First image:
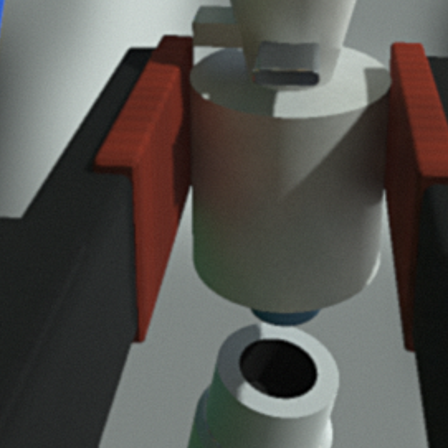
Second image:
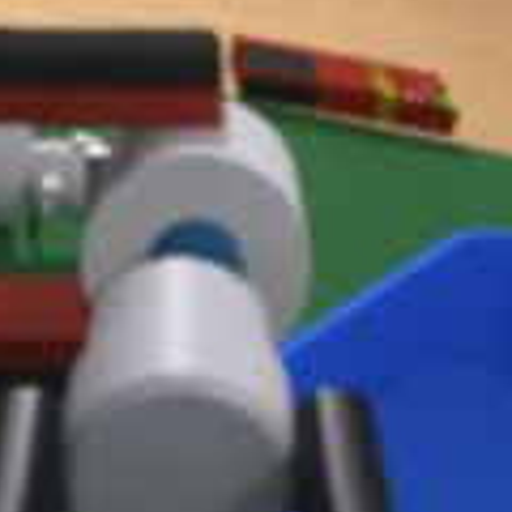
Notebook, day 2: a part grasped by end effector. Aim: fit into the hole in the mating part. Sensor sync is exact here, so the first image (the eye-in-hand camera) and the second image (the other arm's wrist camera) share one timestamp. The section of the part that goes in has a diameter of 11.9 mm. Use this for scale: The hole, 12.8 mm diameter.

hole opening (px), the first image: (278, 367)
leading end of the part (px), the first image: (285, 302)
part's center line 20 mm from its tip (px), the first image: (288, 190)
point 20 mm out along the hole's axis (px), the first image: (305, 264)
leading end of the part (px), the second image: (194, 293)
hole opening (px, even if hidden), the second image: (179, 338)
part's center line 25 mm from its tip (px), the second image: (197, 224)
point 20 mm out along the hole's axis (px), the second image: (179, 244)
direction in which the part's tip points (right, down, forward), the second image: [-0.03, 0.09, -1.00]
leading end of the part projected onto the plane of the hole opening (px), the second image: (195, 348)
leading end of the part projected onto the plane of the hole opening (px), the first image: (271, 357)
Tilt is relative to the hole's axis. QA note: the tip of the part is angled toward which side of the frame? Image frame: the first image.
Right
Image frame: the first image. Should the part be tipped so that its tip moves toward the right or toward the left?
Its tip should move toward the left.
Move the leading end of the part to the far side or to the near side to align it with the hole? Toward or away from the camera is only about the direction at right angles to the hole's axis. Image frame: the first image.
near side
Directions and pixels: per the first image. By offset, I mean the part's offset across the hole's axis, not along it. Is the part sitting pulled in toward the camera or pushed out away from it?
Pushed out away from the camera, 1.7 mm.
